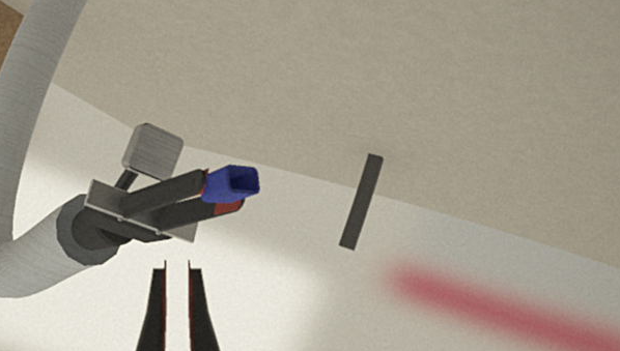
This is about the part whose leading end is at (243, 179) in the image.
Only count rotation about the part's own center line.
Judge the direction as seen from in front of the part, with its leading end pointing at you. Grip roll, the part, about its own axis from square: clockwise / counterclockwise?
counterclockwise
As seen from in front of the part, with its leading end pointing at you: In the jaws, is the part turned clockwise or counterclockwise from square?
counterclockwise
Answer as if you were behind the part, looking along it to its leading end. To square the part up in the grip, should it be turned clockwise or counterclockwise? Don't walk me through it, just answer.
counterclockwise
